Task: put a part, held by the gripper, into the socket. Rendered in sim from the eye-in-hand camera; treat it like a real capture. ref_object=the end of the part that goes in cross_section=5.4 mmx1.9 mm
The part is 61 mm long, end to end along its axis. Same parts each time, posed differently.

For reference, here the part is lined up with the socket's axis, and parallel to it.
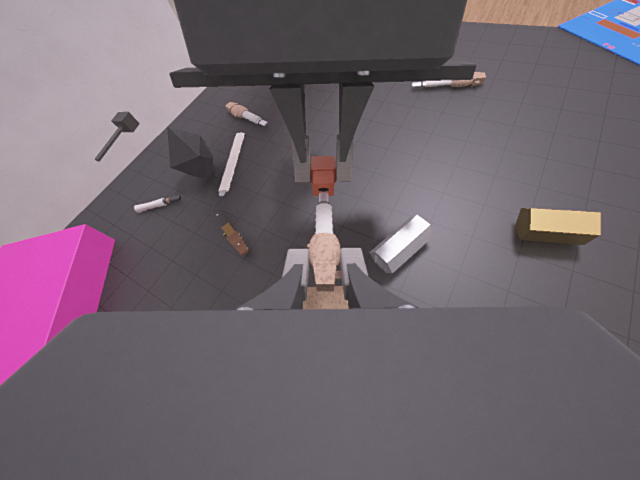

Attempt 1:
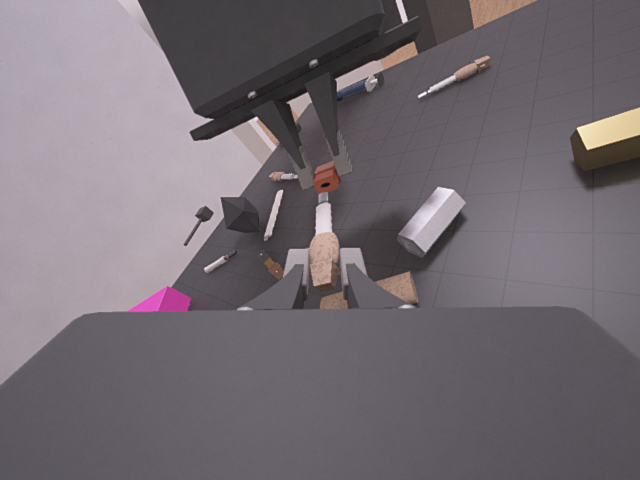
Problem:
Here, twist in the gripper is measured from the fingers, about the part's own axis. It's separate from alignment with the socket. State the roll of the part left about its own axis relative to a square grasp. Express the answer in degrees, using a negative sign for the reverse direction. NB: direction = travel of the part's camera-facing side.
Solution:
22
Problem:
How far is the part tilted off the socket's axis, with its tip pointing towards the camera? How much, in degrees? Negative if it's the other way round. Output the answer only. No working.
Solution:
14
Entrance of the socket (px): (325, 185)
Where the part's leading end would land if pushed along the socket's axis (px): (325, 187)

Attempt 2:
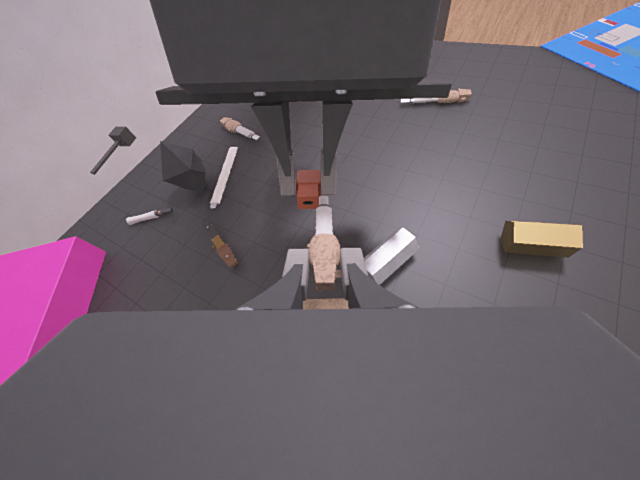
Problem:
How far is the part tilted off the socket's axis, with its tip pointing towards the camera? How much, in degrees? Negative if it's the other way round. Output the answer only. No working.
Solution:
0
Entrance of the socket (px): (308, 202)
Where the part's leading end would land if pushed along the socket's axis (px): (323, 197)

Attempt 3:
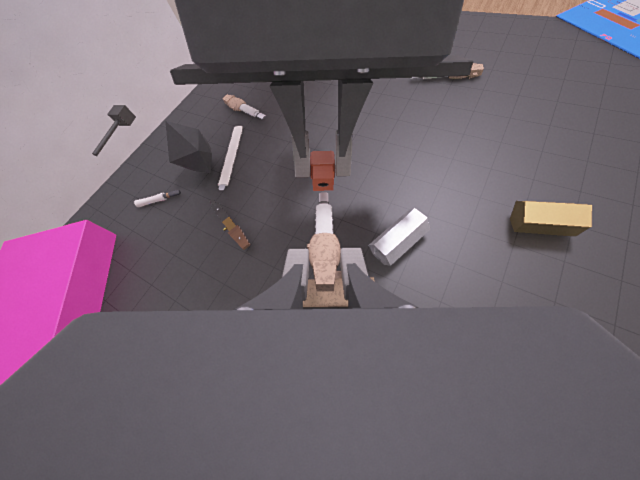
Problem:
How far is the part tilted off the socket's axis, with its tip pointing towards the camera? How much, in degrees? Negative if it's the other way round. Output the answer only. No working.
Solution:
-2
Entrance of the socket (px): (323, 184)
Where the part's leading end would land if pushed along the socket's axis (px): (323, 184)

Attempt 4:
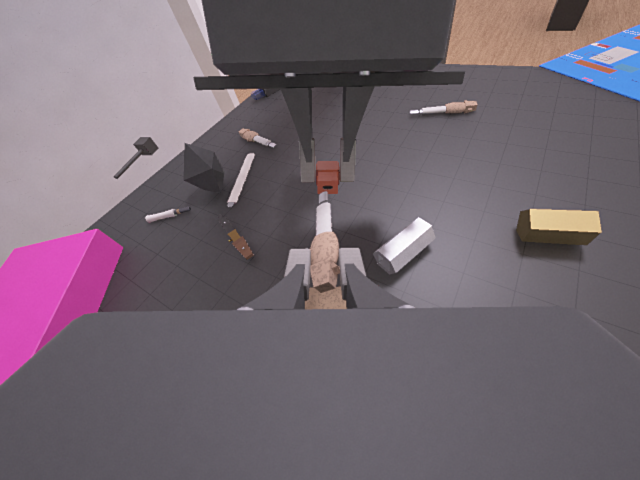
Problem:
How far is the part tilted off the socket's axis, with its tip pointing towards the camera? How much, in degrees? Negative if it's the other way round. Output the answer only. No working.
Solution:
9
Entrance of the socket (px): (327, 187)
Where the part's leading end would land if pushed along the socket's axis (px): (323, 184)

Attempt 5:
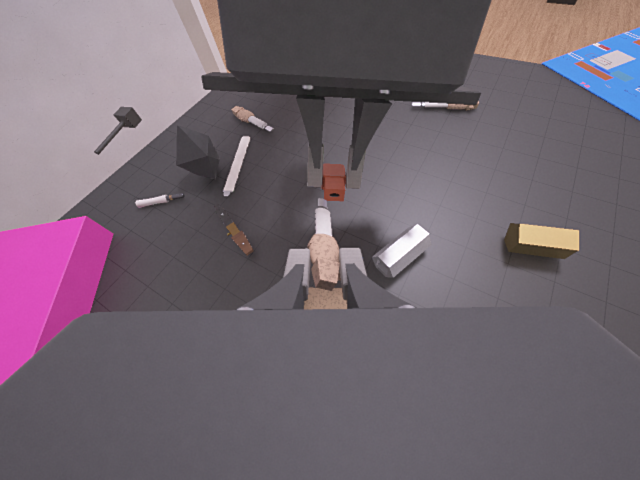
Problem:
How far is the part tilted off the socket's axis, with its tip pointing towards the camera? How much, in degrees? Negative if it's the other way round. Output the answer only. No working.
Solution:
-4
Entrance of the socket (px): (334, 195)
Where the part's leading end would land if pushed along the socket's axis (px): (322, 190)

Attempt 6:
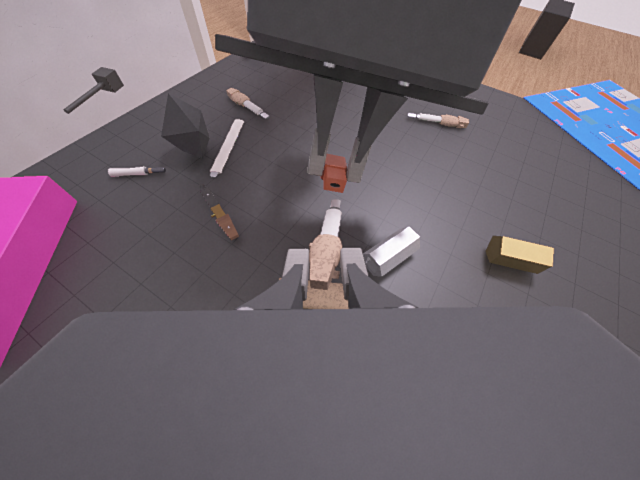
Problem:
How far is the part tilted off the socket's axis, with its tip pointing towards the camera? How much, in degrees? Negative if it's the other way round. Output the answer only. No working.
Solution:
-4
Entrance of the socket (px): (335, 185)
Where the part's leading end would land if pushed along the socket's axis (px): (335, 190)

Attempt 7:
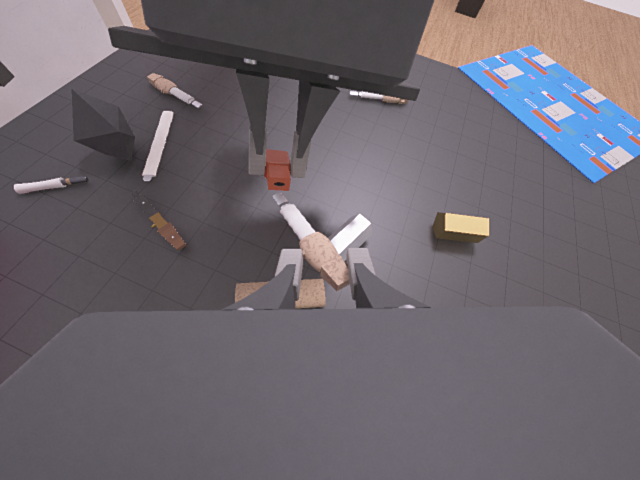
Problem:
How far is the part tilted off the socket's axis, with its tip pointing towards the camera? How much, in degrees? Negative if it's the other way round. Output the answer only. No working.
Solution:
4
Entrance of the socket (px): (279, 184)
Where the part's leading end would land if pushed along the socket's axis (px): (275, 180)
